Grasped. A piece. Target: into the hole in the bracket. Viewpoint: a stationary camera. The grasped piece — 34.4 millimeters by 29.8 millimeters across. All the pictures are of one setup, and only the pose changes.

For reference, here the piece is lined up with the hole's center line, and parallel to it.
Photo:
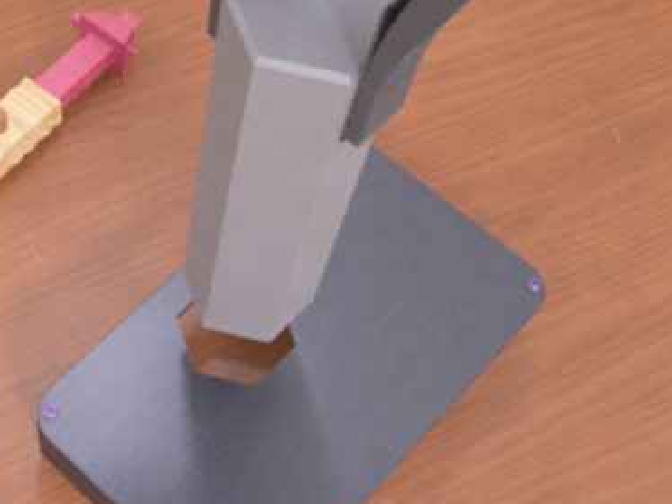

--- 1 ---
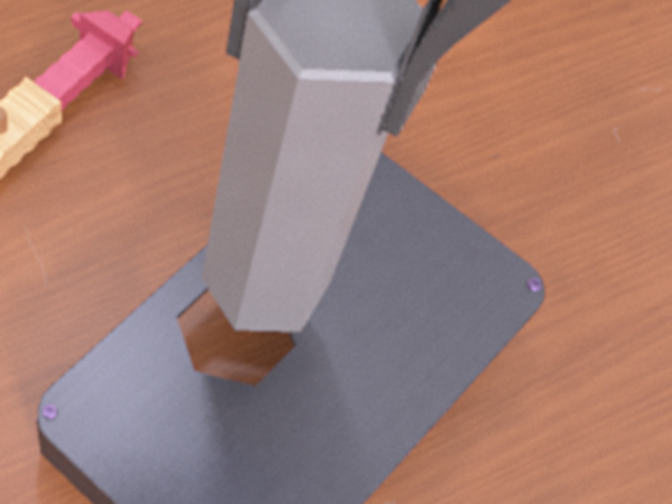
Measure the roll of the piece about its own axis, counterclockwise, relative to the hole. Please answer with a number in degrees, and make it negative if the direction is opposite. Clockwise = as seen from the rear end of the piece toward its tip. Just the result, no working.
13
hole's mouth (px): [235, 330]

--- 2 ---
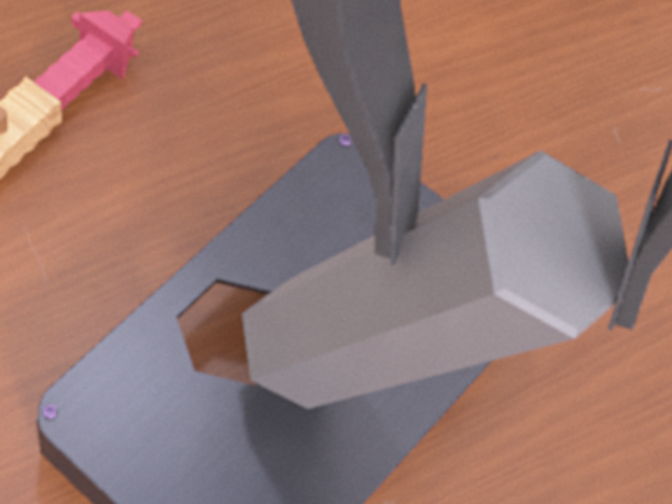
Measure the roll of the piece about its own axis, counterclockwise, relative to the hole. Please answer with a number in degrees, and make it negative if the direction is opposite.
-7
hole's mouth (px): [235, 330]

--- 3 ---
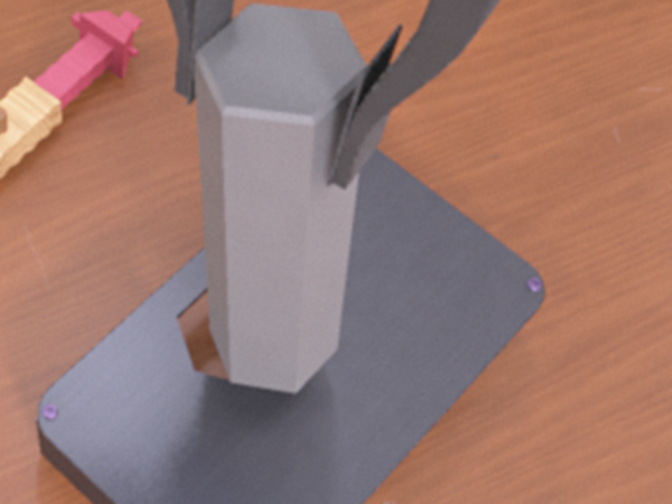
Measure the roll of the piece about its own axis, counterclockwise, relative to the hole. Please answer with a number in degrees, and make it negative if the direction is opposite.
1
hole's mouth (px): [235, 330]

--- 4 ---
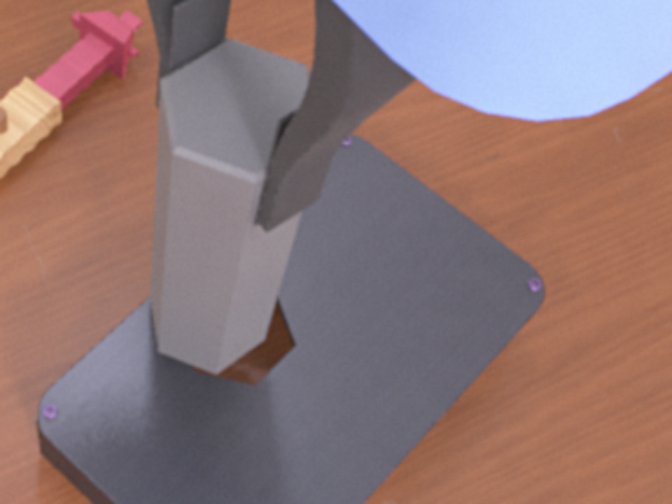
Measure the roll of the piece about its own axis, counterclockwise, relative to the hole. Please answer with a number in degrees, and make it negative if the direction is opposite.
-9
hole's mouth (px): [235, 330]

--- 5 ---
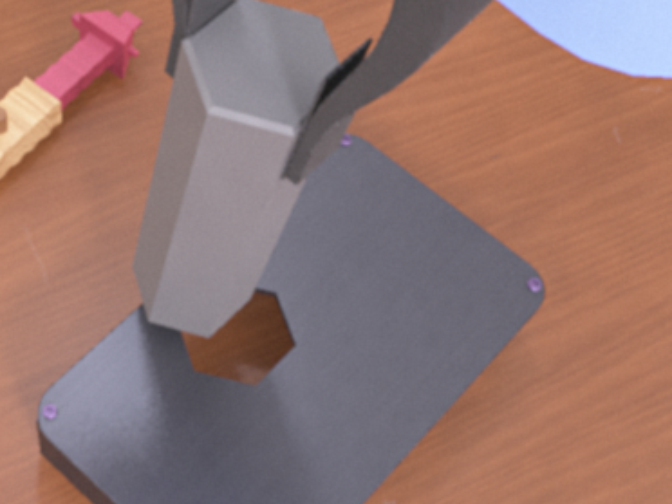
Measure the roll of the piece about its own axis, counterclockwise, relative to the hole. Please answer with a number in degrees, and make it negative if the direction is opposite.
0
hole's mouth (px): [235, 330]

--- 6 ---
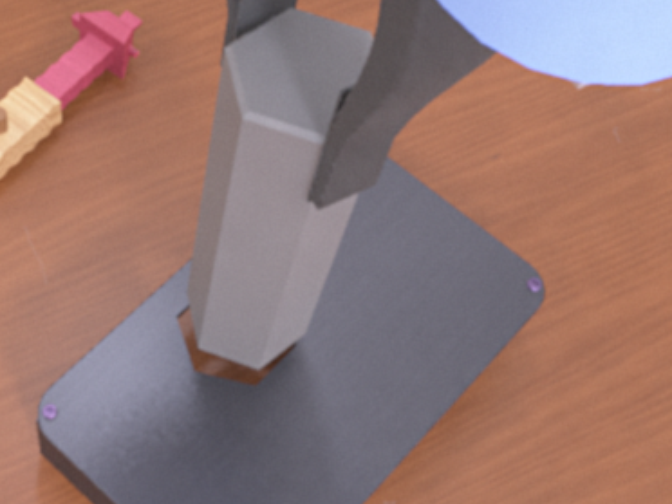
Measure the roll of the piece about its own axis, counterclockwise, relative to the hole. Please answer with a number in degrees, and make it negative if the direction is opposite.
-7
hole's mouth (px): [235, 330]

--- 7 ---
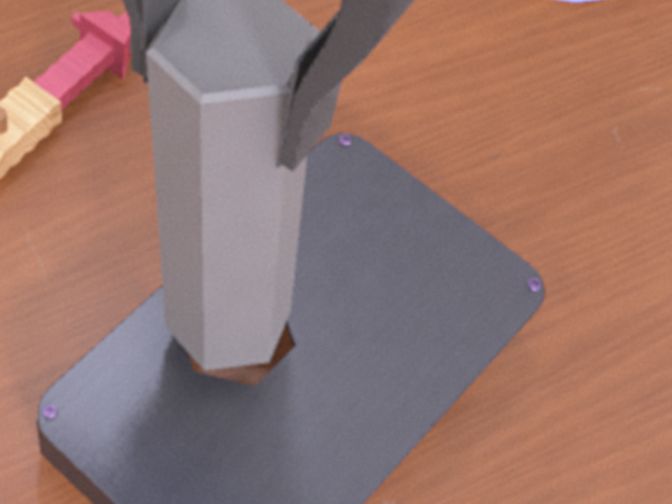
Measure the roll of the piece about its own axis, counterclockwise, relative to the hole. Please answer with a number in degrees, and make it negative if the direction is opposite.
20
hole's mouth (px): [235, 330]
